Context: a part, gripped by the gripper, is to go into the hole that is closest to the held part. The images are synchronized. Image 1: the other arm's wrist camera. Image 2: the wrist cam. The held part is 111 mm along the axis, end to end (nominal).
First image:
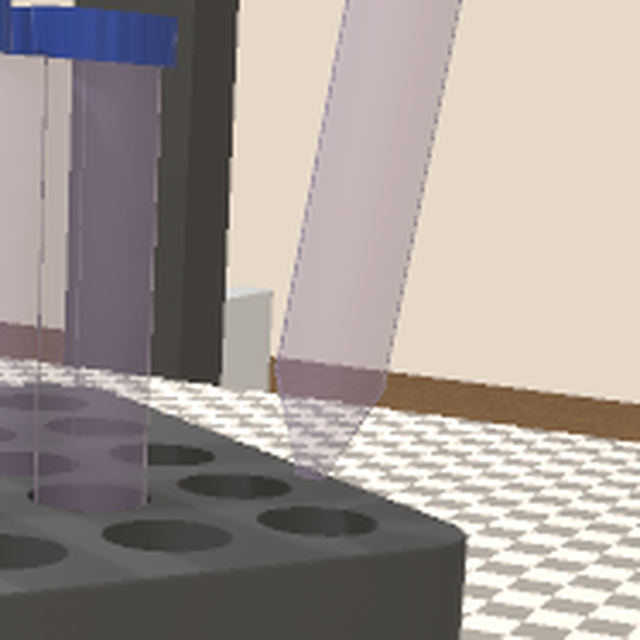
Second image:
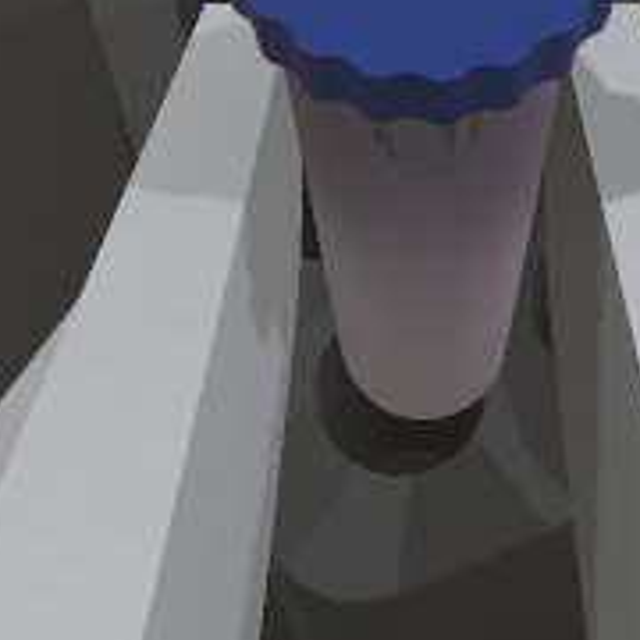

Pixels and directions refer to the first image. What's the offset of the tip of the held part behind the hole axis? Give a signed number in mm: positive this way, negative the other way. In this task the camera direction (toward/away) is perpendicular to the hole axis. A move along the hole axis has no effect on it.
2
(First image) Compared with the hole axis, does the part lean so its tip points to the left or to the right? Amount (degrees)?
7.6° left
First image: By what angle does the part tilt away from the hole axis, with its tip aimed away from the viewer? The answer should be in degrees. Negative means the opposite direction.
-3.2
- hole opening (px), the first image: [318, 521]
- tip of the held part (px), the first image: [310, 476]
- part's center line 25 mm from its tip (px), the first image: [347, 287]
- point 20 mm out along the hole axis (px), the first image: [327, 368]
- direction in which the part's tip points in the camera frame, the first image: [-0.21, 0.97, 0.14]
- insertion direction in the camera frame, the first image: [-0.08, 0.97, 0.21]
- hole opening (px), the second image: [400, 387]
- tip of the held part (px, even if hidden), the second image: [423, 358]
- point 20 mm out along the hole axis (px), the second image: [391, 313]
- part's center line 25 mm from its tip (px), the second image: [423, 302]
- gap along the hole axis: 5 mm
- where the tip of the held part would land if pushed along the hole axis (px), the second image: [425, 377]
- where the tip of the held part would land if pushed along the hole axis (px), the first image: [308, 517]
